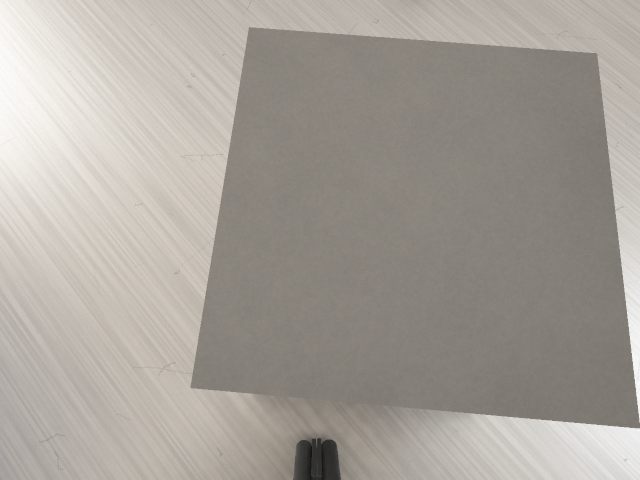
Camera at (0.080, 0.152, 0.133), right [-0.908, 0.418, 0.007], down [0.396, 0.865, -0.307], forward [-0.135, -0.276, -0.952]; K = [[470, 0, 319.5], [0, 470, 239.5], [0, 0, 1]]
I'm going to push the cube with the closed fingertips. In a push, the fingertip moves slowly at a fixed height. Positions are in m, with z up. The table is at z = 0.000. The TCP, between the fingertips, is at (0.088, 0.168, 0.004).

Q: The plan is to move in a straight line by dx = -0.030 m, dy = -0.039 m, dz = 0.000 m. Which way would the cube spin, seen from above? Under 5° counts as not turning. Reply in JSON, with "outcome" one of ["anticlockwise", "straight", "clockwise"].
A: {"outcome": "clockwise"}
